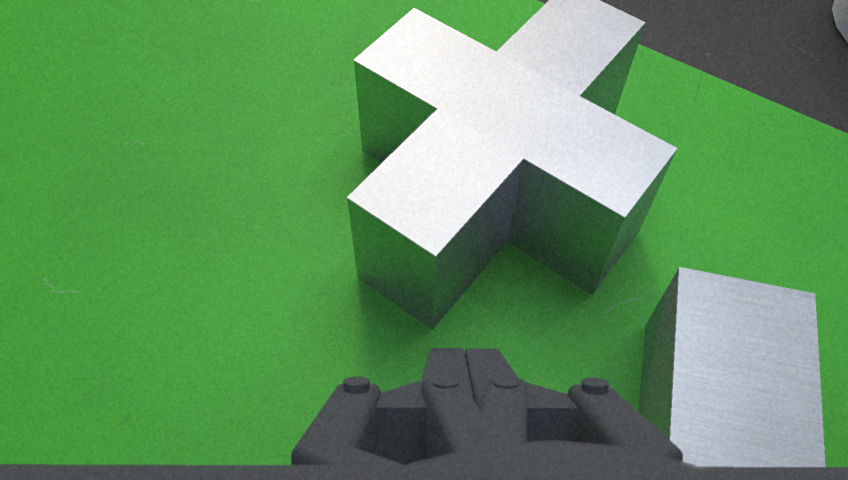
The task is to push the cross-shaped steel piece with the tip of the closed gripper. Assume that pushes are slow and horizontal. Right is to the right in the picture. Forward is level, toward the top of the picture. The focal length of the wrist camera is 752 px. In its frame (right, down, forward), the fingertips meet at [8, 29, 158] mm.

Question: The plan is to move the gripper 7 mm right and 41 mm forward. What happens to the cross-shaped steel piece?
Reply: It slides, and turns clockwise by about 10° (seen from above).

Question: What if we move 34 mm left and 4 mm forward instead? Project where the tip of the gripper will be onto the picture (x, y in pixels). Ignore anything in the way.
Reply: [304, 360]

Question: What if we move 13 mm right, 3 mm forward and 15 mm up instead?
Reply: [536, 337]
